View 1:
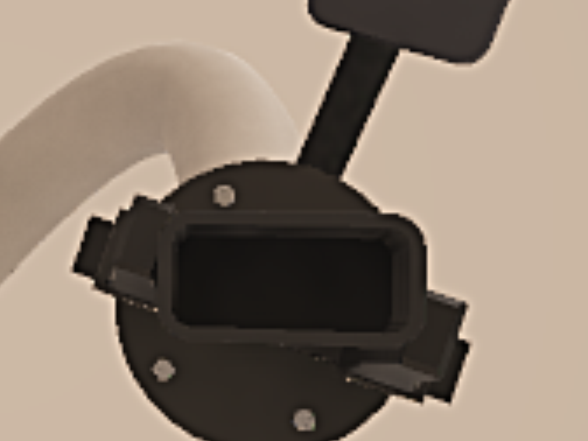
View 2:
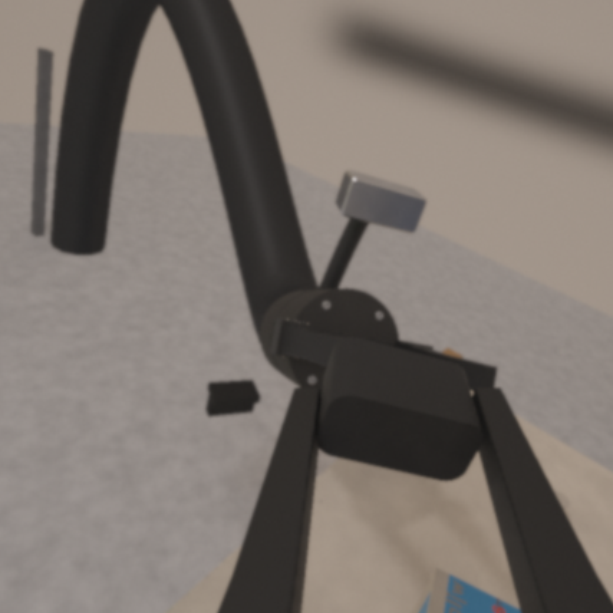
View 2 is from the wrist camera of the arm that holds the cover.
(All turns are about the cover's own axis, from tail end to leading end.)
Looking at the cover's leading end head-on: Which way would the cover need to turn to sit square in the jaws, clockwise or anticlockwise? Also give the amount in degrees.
Clockwise, 18 degrees
